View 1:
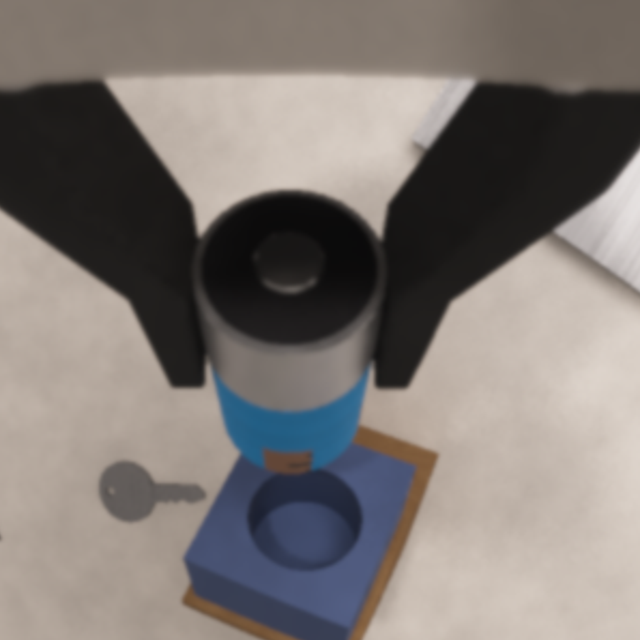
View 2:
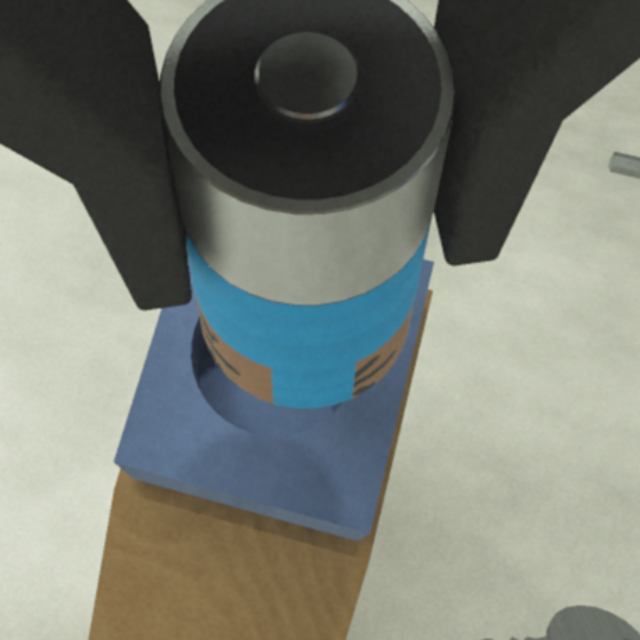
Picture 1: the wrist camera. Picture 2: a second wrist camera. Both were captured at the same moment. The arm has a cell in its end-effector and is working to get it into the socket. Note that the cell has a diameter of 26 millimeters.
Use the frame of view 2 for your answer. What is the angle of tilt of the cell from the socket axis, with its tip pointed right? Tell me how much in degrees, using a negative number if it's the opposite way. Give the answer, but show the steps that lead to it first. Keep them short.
Tip at (305, 308)
50 mm back along its center line: (307, 81)
If it were straight, that would be at (319, 173)
The difference has a component of 11.5 px left
At about 11.65 px/mm, that's 11.5 / 11.65 = 1.0 mm
Its tail end leans asin(1.0 / 50) = 1° that way, so its tip points right
=> +1

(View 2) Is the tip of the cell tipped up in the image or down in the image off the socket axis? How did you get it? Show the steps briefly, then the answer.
Tip at (305, 308)
50 mm back along its center line: (307, 81)
If it were straight, that would be at (319, 173)
The difference has a component of 95.3 px up in the image
At about 10.83 px/mm, that's 95.3 / 10.83 = 8.8 mm
Its tail end leans asin(8.8 / 50) = 10° that way, so its tip points down in the image
=> Down

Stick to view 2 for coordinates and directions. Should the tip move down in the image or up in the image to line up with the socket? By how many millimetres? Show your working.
Tip at (305, 308), socket at (275, 350)
Gap along the axis ≈ 42.3 mm
Pushed straight in, it lands at (299, 369)
Its miss has a component of 18.6 px down in the image
Scale that way ≈ 6.31 px/mm
Offset = 18.6 / 6.31 = 2.9 mm
=> 2.9 mm up

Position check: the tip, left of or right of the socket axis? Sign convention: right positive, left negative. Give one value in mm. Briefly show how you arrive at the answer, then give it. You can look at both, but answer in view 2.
Tip at (305, 308), socket at (275, 350)
Gap along the axis ≈ 42.3 mm
Pushed straight in, it lands at (299, 369)
Its miss has a component of 23.8 px right
Scale that way ≈ 6.35 px/mm
Offset = 23.8 / 6.35 = 3.7 mm
=> +3.7

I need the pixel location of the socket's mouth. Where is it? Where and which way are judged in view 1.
(305, 517)

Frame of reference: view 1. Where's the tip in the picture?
(291, 408)

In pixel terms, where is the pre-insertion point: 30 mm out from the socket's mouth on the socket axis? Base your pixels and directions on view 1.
(307, 455)

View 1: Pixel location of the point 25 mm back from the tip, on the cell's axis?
(290, 349)

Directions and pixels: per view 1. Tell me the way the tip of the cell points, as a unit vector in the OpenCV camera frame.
[0.01, 0.48, 0.88]

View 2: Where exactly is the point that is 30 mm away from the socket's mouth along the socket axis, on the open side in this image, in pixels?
(275, 307)

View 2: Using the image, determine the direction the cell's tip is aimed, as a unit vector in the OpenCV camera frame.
[-0.01, 0.49, 0.87]

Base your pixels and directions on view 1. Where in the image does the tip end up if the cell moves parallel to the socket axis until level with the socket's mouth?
(291, 503)
